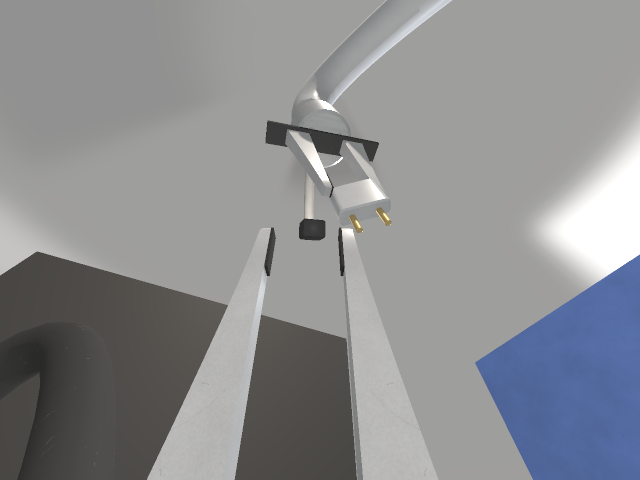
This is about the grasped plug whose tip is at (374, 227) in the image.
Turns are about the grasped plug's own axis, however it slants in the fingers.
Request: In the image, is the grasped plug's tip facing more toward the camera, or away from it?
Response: Toward

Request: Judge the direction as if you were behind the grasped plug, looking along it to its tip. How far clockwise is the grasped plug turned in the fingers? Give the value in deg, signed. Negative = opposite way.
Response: +23
